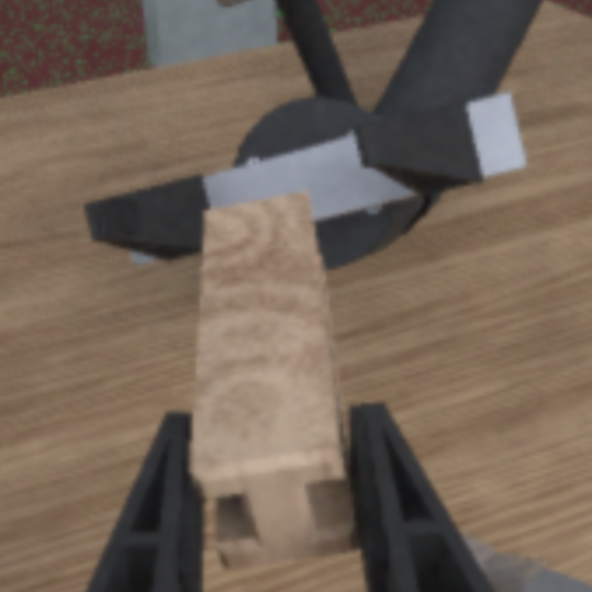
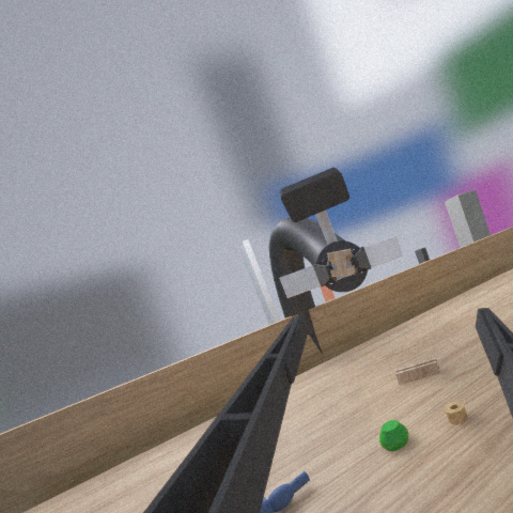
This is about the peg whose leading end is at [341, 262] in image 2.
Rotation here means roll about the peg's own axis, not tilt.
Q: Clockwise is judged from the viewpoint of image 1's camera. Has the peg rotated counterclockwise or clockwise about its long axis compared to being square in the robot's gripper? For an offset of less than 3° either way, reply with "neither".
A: counterclockwise
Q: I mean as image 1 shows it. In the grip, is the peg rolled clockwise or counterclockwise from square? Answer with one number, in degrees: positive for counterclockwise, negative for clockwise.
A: 9
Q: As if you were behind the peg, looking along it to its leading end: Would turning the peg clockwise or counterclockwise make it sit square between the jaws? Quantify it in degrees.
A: 9° clockwise
